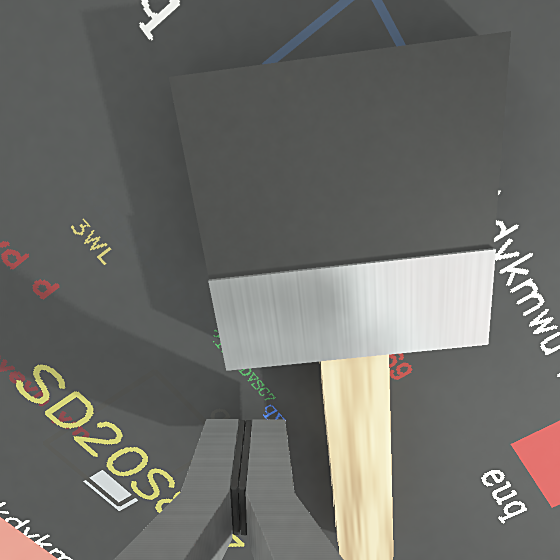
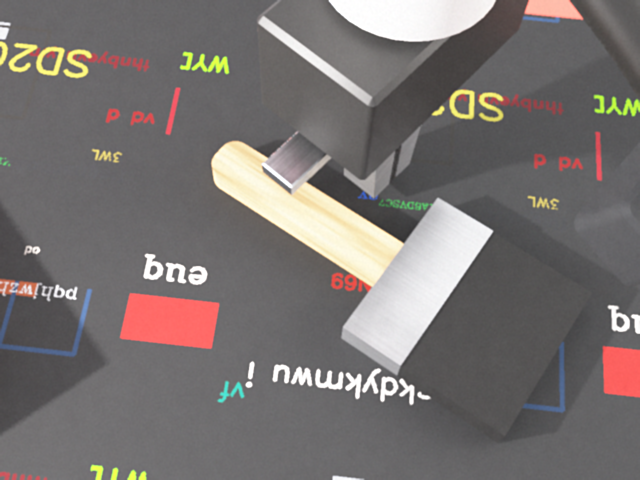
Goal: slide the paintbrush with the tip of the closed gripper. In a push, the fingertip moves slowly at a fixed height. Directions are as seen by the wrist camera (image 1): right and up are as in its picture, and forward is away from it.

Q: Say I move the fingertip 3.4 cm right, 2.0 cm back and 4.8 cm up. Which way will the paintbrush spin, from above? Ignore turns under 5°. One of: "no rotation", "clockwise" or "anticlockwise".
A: no rotation

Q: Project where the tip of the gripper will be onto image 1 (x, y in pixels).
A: (372, 283)

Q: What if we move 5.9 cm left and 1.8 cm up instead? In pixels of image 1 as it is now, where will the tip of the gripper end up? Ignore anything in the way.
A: (52, 380)
